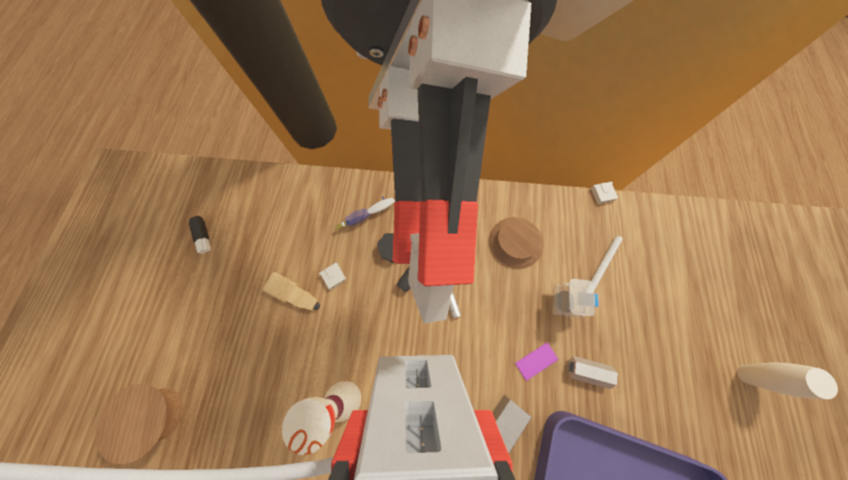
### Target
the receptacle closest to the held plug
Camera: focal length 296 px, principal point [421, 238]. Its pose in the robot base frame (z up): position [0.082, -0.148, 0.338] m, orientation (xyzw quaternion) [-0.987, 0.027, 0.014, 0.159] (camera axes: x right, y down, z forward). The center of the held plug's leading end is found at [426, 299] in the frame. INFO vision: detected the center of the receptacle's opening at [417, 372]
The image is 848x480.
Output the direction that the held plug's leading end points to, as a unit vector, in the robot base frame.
[-0.15, -0.58, -0.80]
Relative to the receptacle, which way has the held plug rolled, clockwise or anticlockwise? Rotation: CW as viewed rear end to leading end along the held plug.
anticlockwise
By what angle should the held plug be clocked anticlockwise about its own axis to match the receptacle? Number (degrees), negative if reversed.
-15
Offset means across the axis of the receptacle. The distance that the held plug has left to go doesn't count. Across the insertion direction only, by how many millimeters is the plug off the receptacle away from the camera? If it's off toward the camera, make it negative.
-4 mm
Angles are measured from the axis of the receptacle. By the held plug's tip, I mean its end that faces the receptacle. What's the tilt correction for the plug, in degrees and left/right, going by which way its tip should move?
5° right
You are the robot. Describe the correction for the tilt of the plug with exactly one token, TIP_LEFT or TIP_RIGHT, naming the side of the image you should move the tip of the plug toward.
TIP_RIGHT
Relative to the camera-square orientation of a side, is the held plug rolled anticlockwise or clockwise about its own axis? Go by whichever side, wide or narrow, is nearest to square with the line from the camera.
anticlockwise
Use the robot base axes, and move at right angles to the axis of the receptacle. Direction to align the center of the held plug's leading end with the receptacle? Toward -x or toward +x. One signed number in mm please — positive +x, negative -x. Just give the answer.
-3
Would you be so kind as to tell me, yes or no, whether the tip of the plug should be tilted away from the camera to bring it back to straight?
No
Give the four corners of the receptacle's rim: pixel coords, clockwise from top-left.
[405, 360], [427, 359], [431, 387], [405, 388]
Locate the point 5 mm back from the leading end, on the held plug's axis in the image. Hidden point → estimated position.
[427, 289]
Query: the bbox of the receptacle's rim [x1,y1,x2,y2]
[405, 359, 431, 388]
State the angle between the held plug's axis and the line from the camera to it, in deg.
43 degrees
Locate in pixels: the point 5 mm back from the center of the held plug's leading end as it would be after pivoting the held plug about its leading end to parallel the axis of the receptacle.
[426, 285]
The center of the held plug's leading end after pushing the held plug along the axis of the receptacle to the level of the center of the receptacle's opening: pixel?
[425, 377]
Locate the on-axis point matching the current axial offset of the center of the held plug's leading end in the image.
[417, 296]
